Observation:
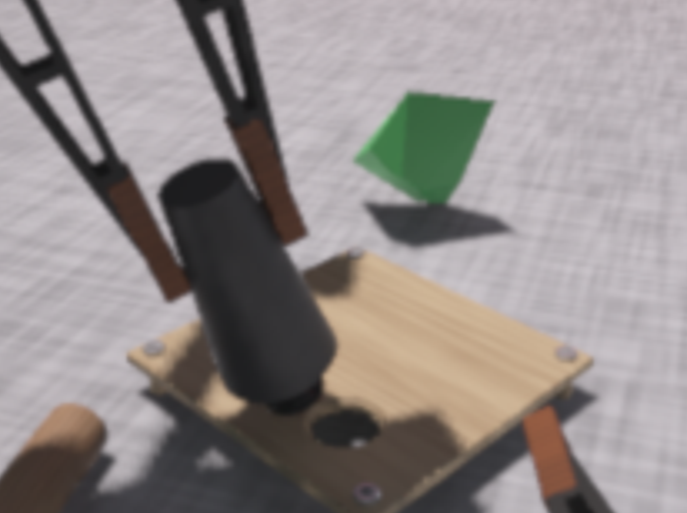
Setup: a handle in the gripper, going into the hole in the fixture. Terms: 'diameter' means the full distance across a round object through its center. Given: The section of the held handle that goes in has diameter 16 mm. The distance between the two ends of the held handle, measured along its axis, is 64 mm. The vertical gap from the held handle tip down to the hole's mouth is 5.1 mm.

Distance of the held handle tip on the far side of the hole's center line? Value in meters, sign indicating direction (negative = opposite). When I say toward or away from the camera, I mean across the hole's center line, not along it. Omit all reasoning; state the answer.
0.0054
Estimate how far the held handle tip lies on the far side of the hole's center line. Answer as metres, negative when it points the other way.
0.0054
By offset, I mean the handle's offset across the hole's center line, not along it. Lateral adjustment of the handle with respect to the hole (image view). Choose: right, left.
Right
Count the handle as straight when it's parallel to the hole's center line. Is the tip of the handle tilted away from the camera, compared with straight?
Yes
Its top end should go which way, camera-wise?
Away from the camera.
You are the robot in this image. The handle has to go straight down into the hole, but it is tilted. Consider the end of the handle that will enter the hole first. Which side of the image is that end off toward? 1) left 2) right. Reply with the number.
2
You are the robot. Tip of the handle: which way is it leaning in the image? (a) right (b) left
a
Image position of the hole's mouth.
[345, 420]
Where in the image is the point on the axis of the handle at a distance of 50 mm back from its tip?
[222, 234]
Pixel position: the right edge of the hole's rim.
[380, 418]
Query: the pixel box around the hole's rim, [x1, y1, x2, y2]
[310, 399, 380, 443]
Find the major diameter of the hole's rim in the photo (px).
70 px
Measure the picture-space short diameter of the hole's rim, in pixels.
44 px
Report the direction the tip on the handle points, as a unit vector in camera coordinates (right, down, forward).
[0.23, 0.76, 0.61]
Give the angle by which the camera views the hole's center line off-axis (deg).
52°
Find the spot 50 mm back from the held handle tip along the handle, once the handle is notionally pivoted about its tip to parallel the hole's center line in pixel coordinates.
[284, 208]
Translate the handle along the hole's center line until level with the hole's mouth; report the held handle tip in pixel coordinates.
[296, 410]
